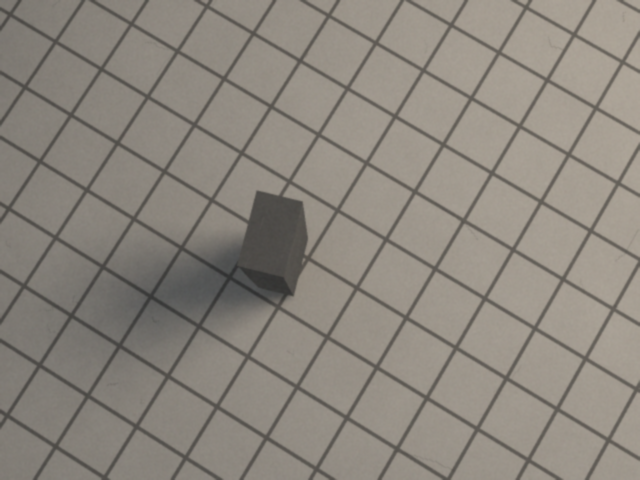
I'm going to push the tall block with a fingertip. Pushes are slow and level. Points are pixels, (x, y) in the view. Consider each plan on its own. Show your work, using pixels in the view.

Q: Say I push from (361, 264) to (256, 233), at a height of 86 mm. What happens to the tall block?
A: Center of mass: (277, 250)
The push is 86 mm up, and the edge of the base is 8 mm past the center of mass.
Tipping takes table friction over about 0.1, and most tables have more.
Answer: It starts to tip over.

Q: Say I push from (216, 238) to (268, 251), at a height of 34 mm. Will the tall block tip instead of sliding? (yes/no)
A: Center of mass: (277, 250)
The push is 34 mm up, and the edge of the base is 8 mm past the center of mass.
Tipping takes table friction over about 0.2, and most tables have more.
Answer: yes
